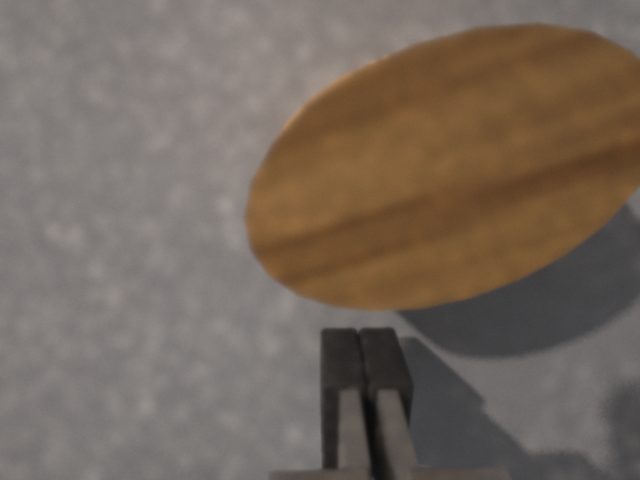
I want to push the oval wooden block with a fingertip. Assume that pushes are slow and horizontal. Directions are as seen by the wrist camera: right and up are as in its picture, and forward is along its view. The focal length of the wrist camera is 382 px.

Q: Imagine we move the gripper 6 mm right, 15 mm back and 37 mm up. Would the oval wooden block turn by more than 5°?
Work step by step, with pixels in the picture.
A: The push goes from (355, 371) to (390, 213).
In the picture, it goes mostly up.
The center of mass is at (416, 164). Projected to the push's height, it's at (404, 156).
The push's line passes through the center of mass.
Pushing up, through the center of mass, slides it with almost no turn.
Answer: No

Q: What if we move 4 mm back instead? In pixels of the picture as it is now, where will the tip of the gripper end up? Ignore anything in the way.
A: (357, 377)
